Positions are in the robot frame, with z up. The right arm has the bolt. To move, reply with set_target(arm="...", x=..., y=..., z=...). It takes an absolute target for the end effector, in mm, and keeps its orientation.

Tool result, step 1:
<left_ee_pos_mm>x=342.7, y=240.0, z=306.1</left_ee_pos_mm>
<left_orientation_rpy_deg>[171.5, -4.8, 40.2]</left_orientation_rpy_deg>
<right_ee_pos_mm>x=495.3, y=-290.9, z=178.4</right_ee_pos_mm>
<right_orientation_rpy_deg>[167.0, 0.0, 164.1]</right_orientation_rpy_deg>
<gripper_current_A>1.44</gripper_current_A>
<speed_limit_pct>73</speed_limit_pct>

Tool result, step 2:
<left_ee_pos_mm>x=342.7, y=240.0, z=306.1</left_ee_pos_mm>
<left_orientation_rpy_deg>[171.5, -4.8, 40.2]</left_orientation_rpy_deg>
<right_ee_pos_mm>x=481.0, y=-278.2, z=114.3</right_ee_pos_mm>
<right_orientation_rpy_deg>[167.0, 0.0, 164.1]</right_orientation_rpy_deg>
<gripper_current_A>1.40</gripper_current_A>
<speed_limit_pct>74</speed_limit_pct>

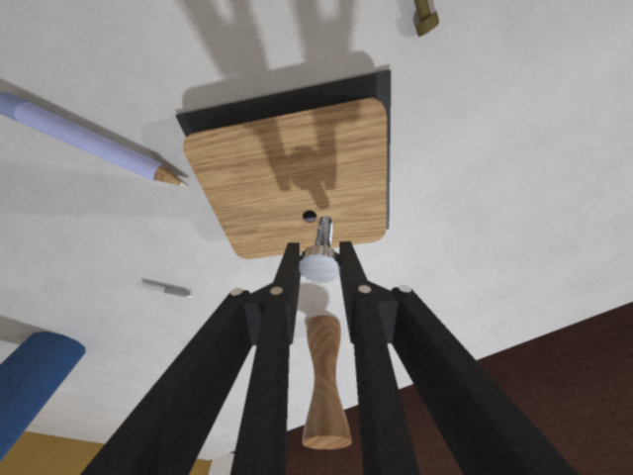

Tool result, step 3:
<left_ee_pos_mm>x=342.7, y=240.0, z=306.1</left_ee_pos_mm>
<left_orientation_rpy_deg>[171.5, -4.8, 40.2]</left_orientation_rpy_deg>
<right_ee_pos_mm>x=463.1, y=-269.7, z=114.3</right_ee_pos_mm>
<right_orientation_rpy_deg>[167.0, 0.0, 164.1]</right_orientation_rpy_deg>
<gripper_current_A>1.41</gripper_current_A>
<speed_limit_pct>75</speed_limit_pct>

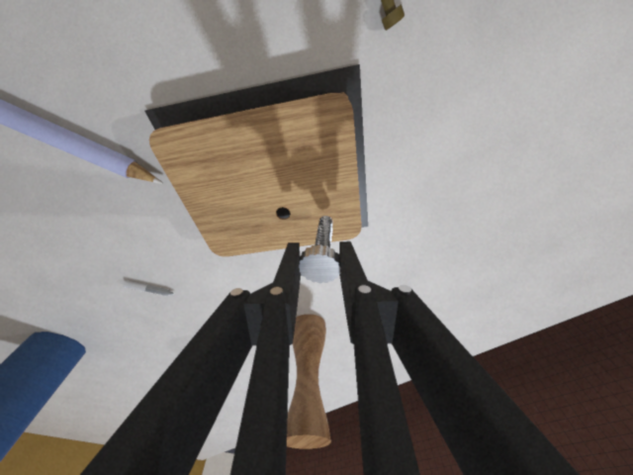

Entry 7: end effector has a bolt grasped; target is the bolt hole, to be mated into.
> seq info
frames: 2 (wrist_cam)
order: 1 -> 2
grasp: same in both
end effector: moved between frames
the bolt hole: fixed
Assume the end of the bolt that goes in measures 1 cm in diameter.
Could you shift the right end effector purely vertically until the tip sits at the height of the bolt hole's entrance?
set_target(arm="right", x=463.1, y=-269.7, z=102.9)
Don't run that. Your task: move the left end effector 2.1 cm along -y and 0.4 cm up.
set_target(arm="left", x=342.7, y=219.0, z=310.1)
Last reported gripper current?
1.41 A
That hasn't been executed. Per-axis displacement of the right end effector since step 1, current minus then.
x=-32.2, y=21.2, z=-64.1
